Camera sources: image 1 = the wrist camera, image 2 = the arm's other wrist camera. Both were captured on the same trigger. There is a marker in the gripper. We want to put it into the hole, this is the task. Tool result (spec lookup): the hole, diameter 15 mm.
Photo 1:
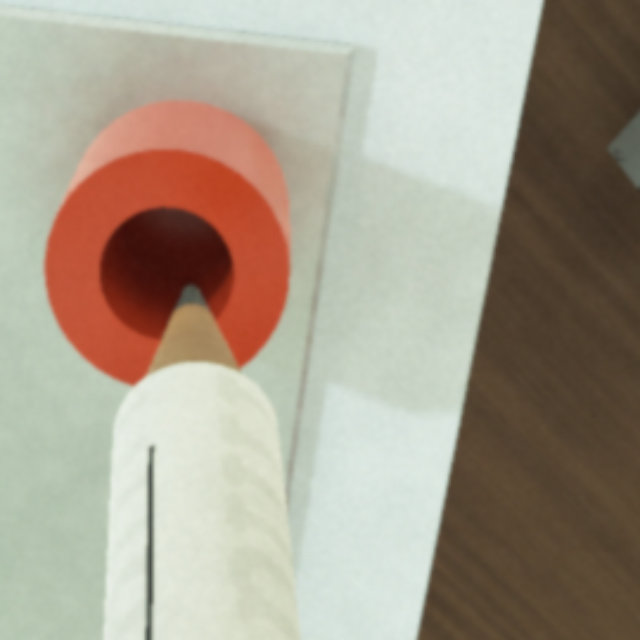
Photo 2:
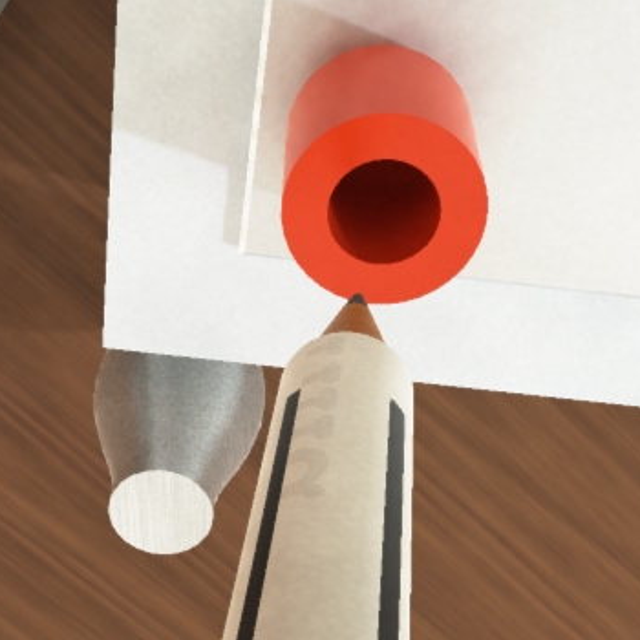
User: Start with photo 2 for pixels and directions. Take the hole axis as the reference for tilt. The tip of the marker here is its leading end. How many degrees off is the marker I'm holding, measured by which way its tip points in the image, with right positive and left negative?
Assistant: 3°
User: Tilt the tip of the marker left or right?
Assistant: Left
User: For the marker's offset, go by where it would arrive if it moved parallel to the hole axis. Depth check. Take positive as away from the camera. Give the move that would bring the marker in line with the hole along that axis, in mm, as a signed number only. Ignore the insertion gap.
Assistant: -3.1
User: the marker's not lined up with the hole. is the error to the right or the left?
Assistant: to the left
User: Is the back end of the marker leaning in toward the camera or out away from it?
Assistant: toward
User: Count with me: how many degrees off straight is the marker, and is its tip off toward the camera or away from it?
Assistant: 8 degrees, away from the camera.
